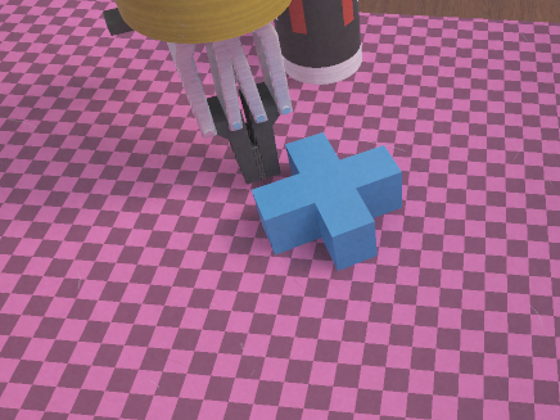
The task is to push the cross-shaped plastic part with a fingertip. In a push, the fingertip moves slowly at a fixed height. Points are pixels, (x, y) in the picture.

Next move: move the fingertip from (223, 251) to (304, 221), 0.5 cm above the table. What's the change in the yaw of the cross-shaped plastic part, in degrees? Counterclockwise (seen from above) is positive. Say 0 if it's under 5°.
0
